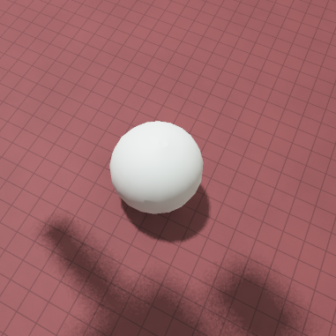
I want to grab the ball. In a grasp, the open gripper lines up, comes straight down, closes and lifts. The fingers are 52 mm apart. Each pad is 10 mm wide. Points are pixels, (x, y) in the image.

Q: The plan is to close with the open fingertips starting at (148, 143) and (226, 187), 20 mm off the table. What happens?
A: A finger hits the ball on the way in.
